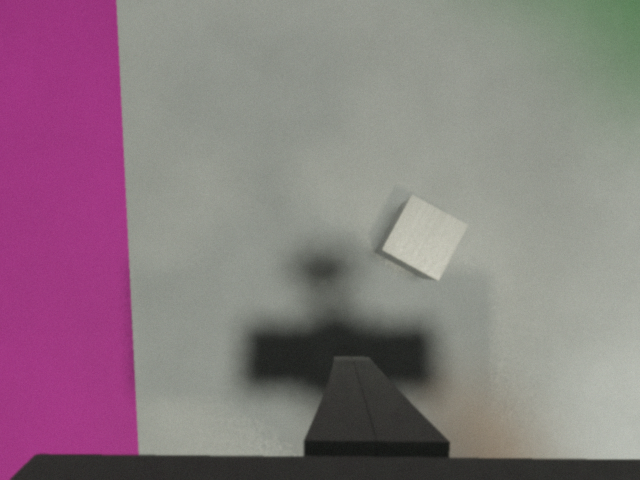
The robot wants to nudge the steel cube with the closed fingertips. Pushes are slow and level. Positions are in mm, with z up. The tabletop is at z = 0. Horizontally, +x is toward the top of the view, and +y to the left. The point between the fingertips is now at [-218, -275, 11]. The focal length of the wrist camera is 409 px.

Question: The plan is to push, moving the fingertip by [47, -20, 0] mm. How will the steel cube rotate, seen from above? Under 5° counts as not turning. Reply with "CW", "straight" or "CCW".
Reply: CW
